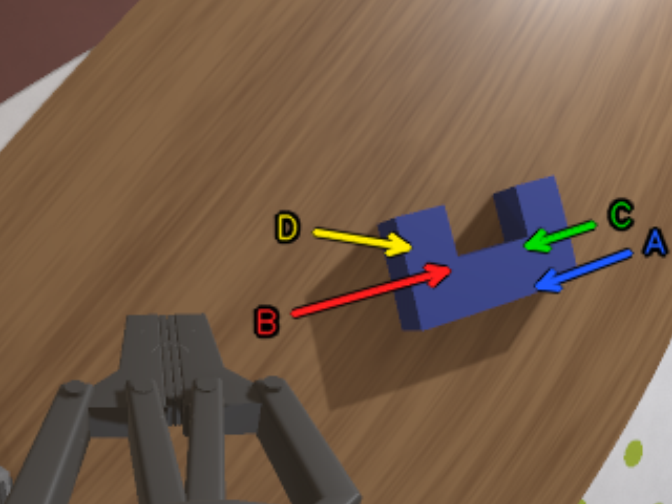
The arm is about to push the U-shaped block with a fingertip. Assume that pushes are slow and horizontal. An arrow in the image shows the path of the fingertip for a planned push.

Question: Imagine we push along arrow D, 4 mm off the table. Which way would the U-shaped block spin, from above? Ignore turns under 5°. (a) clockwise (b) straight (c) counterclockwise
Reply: b
